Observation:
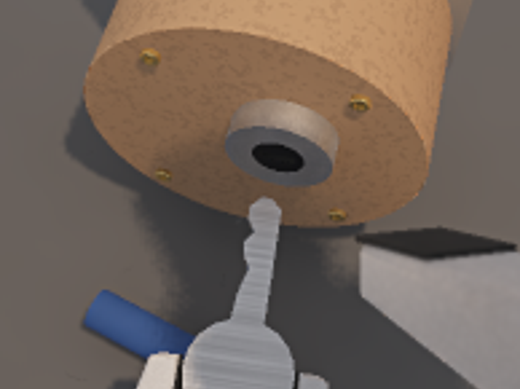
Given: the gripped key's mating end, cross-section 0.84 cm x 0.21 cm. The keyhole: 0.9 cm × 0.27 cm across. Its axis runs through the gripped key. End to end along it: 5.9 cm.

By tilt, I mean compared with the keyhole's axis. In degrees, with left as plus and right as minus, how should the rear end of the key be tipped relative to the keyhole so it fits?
+5°
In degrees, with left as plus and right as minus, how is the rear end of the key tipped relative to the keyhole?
-5°
